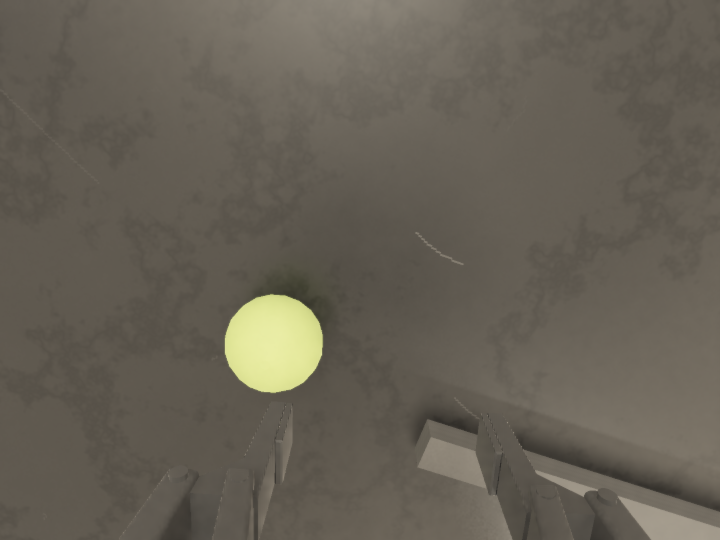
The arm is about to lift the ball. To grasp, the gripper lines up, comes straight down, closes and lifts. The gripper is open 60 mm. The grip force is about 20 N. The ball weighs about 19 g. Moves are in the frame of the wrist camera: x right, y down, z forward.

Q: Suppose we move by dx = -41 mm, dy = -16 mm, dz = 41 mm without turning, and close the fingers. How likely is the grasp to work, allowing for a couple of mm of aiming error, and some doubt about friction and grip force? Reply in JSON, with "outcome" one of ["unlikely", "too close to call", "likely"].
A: {"outcome": "likely"}

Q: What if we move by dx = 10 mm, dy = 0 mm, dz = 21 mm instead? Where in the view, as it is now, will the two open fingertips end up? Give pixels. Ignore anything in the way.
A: (326, 405) and (490, 414)

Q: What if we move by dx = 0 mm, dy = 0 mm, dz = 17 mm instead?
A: (298, 408) and (465, 417)

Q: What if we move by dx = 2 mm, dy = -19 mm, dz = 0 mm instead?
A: (299, 365) and (483, 374)

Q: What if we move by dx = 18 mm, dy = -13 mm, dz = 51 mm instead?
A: (350, 355) and (491, 362)
